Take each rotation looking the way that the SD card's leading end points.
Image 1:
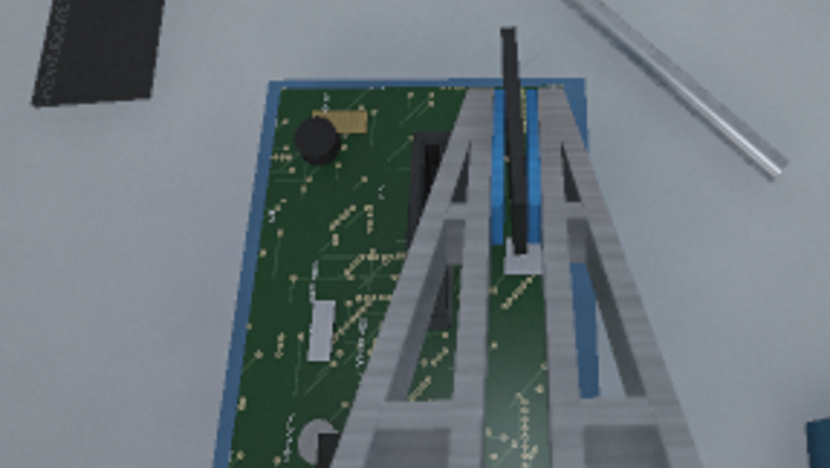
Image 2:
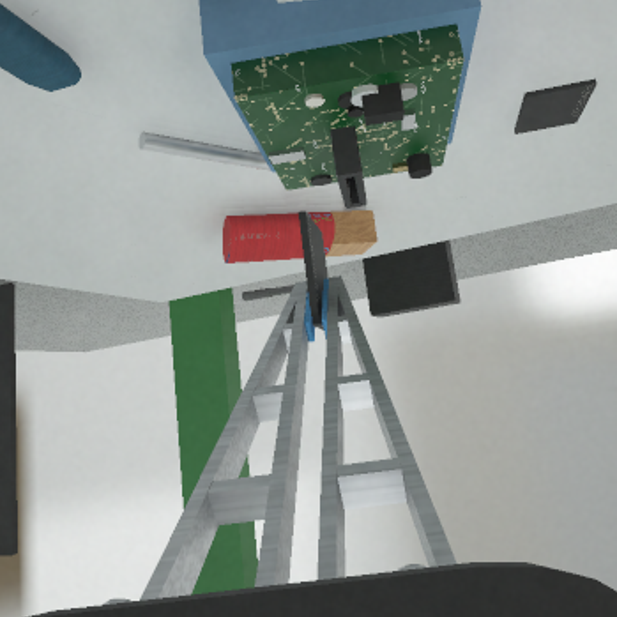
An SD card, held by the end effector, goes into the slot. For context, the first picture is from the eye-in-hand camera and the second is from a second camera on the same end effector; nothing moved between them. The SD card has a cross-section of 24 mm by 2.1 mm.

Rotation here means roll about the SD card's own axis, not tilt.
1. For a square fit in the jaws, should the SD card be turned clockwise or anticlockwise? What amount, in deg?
4 deg clockwise
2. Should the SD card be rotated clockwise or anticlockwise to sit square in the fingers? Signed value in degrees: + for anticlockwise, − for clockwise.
-4
